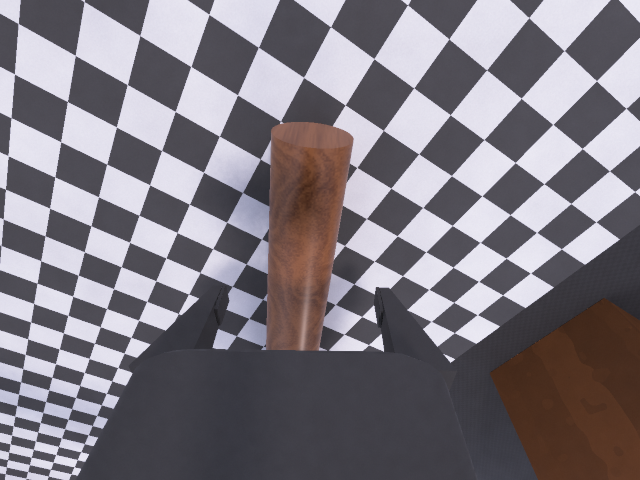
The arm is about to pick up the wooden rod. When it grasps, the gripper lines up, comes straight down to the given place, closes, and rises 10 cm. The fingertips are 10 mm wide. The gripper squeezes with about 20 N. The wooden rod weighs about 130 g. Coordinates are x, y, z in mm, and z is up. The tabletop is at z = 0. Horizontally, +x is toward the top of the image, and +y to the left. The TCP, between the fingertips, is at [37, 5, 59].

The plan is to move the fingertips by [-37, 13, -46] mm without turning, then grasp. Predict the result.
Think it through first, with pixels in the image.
Open fingertips: [234, 285] and [340, 286]
Their height above the table: 13 mm
Way in: clear.
The fingers overlap it by 24 mm from their tips.
Width at the pads: 37 mm
Once gripped, the pads press on it about 5° from head-on.
Weight: about 130 g
Center of mass: [297, 295], 3 mm horizontally from the middle of where it's gripped
The pads can hold that.
Answer: It's held firmly, and lifts cleanly.

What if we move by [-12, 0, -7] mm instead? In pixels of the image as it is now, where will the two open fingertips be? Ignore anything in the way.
[235, 300] and [370, 301]

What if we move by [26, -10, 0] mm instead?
[242, 246] and [405, 248]
